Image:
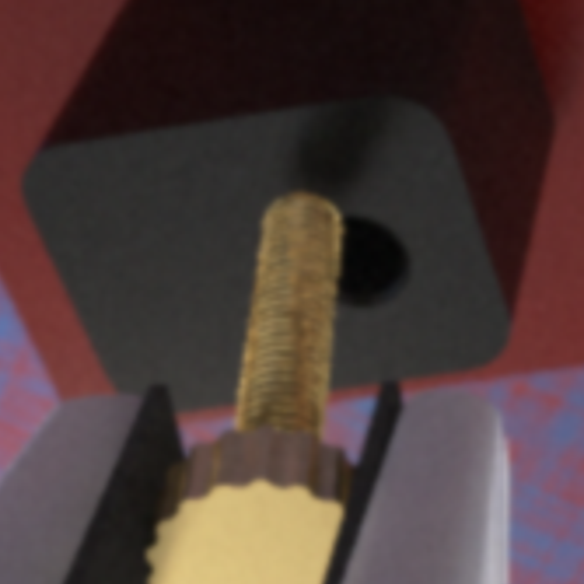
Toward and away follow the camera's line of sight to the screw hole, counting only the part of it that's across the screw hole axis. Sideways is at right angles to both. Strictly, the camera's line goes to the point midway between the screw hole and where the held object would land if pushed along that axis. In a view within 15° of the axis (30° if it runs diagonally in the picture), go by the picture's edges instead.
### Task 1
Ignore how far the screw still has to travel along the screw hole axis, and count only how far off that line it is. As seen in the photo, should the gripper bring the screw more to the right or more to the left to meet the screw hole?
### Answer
It should bring it more to the right.
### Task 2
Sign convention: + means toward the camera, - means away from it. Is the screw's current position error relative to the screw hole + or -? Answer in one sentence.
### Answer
The error is +.
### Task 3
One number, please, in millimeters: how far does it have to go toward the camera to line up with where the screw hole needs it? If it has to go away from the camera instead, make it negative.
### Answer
-3.4 mm
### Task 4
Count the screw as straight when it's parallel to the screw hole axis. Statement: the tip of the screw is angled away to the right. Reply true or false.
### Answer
false
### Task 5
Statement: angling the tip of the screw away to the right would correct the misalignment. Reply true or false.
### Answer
true
